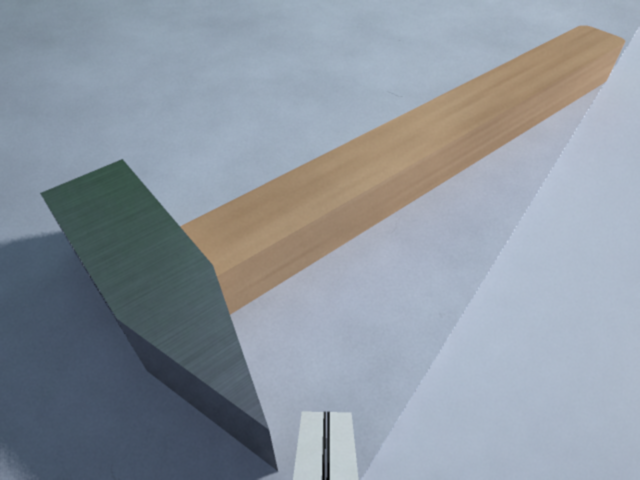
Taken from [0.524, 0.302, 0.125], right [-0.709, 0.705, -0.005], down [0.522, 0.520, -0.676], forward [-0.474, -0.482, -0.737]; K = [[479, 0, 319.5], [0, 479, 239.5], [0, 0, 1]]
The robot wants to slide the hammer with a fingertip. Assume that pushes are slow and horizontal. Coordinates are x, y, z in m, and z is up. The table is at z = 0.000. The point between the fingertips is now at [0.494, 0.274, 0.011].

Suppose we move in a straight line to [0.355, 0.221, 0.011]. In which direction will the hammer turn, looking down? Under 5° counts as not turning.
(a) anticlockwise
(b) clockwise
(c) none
a

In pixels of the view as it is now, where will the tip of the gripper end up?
[469, 114]

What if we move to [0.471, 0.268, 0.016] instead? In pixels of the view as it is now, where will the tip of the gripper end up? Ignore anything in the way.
[374, 354]

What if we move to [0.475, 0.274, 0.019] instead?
[382, 373]

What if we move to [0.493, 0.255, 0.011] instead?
[278, 385]

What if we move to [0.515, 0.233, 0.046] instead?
[111, 306]
